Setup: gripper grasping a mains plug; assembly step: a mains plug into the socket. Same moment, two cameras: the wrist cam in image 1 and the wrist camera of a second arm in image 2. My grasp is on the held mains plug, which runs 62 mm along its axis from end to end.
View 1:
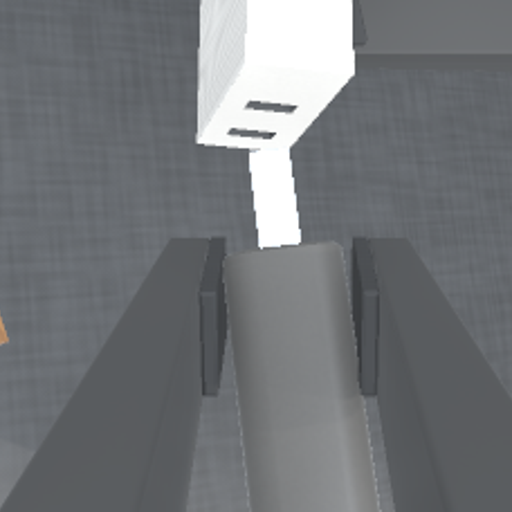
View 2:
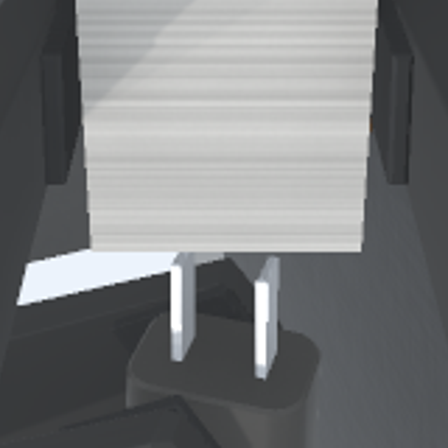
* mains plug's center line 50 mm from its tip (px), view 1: [308, 476]
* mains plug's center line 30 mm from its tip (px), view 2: [224, 428]
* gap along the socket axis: 9 mm
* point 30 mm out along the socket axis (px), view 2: [253, 365]
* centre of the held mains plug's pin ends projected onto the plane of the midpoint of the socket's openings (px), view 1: [269, 111]
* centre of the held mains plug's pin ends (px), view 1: [269, 162]
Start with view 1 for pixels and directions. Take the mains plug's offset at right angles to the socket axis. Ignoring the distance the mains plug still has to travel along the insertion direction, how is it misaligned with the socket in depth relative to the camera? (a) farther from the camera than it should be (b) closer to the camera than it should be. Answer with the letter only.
b
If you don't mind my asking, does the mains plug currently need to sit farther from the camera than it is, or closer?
farther
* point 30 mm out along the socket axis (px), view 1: [259, 293]
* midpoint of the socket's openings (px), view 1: [260, 120]
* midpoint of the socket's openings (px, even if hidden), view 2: [255, 209]
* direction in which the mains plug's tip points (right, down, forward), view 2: [0.00, -0.94, -0.34]
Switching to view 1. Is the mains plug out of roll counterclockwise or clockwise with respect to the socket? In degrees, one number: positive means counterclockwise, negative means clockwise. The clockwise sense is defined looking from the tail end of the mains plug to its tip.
16.7
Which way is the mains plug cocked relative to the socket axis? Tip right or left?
left
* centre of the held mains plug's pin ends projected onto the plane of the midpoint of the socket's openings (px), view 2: [224, 210]
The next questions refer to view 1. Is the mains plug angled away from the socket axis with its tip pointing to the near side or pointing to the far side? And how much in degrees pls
near side, 1.9°
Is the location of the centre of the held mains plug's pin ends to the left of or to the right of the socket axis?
right
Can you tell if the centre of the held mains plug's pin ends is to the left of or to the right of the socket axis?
right
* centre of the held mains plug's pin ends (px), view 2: [224, 259]
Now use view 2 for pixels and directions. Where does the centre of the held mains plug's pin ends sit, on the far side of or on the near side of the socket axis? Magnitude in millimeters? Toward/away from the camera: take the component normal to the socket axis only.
0 mm
